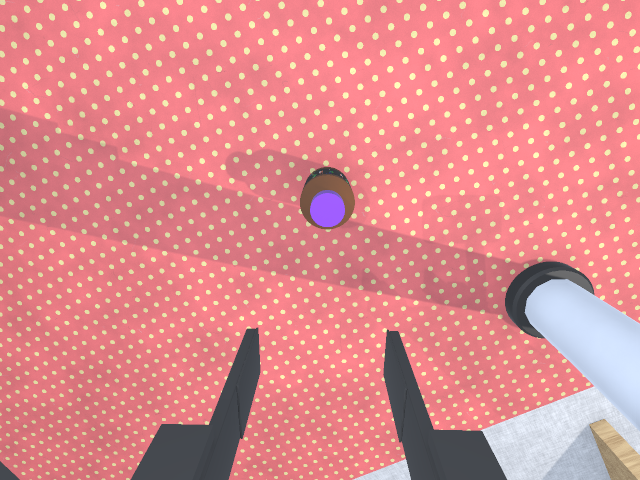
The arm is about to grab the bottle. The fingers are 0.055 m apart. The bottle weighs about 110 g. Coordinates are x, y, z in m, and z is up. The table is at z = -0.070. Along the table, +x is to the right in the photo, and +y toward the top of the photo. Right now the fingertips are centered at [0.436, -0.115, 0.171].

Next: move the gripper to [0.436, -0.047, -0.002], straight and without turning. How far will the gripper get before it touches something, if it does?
All the way

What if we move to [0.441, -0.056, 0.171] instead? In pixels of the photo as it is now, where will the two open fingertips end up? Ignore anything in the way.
[264, 218] and [406, 220]

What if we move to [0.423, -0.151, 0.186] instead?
[227, 441] and [355, 444]

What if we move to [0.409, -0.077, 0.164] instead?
[195, 262] and [323, 264]

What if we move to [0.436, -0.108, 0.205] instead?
[240, 393] and [402, 396]

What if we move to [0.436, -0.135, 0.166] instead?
[263, 378] and [380, 381]

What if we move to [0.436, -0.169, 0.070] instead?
[287, 329] and [359, 331]

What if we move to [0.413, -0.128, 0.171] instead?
[210, 374] and [332, 376]

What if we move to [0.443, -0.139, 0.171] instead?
[278, 393] and [398, 395]
